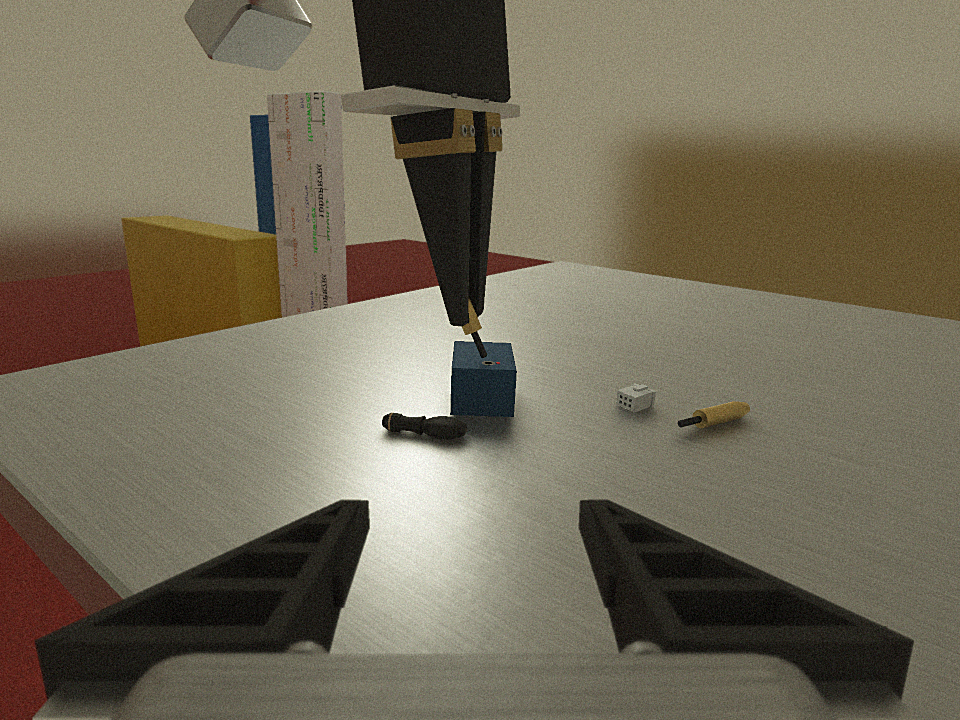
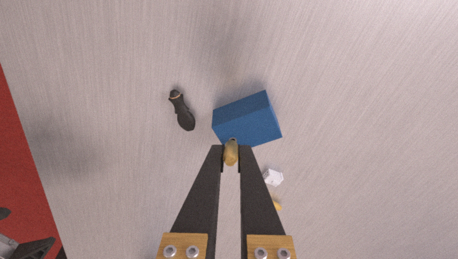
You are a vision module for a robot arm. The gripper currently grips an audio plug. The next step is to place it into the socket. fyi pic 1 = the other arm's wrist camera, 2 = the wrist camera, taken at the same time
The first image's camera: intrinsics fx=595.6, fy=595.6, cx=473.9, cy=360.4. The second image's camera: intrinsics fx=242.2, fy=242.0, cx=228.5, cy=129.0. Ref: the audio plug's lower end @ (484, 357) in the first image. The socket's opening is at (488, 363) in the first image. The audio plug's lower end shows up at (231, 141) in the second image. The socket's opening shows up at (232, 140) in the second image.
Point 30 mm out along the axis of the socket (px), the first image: (491, 304)
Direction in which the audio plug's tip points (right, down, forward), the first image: [0.39, 0.91, 0.15]
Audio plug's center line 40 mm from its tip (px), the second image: (230, 157)
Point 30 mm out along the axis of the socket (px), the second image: (233, 168)
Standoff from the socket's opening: 3 mm
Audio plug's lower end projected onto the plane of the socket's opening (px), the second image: (231, 138)
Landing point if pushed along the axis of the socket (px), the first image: (484, 362)

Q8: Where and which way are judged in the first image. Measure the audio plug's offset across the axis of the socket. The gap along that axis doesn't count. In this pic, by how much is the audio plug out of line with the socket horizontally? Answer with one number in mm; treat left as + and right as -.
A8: +2 mm

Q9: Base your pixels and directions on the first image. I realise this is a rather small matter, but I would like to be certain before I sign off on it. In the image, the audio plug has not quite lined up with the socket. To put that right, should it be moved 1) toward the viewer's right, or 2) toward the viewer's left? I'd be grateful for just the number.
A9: 1

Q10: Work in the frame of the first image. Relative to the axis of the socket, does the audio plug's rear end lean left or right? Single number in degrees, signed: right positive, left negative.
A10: -26

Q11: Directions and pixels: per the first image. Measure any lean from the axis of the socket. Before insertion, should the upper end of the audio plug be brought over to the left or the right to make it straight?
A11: right

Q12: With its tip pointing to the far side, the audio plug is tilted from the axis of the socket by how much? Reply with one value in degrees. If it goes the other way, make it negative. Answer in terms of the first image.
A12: -8

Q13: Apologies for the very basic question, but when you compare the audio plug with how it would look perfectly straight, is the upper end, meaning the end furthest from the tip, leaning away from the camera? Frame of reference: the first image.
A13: Yes

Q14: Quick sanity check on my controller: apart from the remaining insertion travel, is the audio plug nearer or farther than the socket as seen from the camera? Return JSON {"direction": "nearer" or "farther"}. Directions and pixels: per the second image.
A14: {"direction": "nearer"}

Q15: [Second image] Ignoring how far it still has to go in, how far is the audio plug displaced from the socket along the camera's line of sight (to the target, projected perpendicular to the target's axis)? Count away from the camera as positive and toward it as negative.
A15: -2 mm
